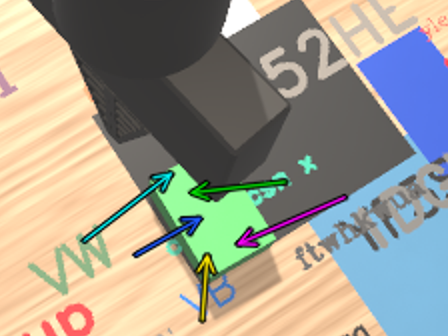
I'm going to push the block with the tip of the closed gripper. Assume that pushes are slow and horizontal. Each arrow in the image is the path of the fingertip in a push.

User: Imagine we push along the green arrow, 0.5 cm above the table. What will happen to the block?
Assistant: It slides, and turns counterclockwise by about 30° (seen from above).

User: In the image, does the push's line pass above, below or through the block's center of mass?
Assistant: Above it

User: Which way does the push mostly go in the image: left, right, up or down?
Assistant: left

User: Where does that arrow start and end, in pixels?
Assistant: From [285, 181] to [192, 192]
